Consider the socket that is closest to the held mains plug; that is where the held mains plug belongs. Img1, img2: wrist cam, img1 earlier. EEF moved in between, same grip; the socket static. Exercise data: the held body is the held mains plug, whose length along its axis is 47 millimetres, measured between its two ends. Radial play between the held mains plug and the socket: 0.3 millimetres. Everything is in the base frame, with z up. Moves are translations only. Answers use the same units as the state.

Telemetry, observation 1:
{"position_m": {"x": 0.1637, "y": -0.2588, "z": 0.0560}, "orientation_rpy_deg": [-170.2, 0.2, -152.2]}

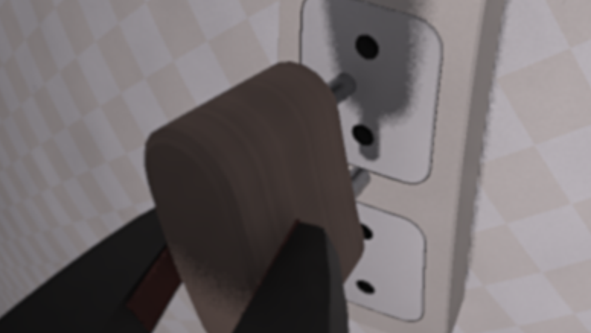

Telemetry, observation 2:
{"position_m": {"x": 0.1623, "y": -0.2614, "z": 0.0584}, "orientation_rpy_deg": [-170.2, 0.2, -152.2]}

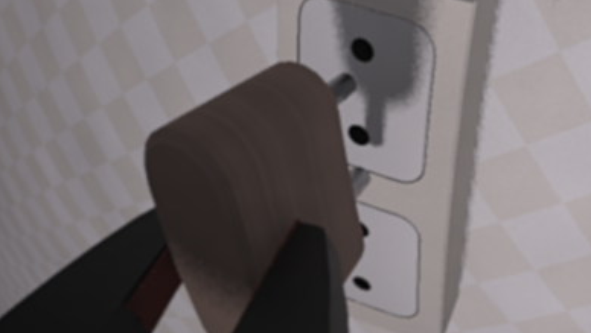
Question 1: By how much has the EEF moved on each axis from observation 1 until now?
{"x": -0.0014, "y": -0.0026, "z": 0.0024}
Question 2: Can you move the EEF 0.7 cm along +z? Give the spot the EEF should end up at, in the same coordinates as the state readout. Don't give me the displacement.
{"x": 0.1623, "y": -0.2614, "z": 0.0654}
